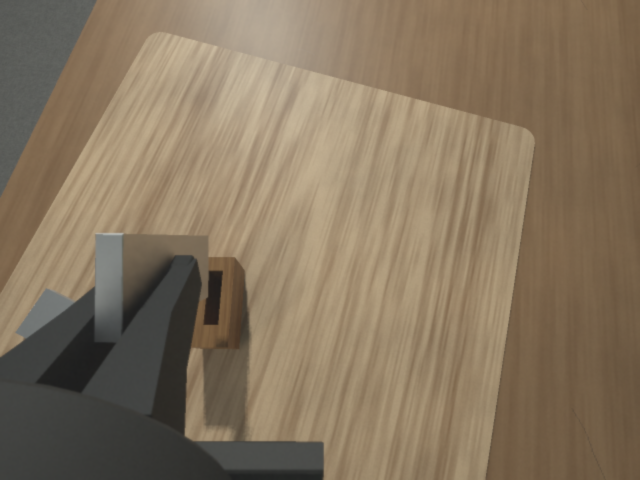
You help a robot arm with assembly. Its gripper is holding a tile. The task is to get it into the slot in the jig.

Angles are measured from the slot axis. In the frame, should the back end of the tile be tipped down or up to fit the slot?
up
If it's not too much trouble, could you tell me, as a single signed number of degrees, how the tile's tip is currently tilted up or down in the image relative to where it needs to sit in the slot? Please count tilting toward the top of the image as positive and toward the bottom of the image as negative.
+18°
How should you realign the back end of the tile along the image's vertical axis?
Tilt it up
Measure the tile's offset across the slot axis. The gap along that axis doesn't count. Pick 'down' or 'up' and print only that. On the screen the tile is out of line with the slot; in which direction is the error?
up
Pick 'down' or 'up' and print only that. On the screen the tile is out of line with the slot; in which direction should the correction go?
down
